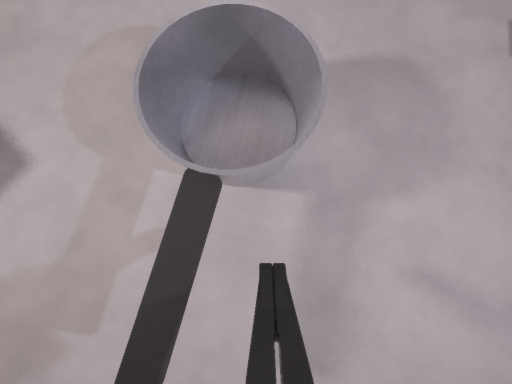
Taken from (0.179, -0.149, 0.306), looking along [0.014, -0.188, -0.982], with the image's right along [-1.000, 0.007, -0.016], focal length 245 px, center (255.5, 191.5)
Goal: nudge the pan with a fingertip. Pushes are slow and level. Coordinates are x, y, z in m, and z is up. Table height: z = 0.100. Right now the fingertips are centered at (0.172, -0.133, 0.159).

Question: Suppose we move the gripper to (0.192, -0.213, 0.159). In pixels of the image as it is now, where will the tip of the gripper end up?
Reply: (237, 136)

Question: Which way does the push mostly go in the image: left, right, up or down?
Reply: up

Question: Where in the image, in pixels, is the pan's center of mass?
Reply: (232, 122)

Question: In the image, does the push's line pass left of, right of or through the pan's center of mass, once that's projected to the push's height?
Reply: Through it

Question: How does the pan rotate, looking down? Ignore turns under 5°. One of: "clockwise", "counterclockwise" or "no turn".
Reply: no turn
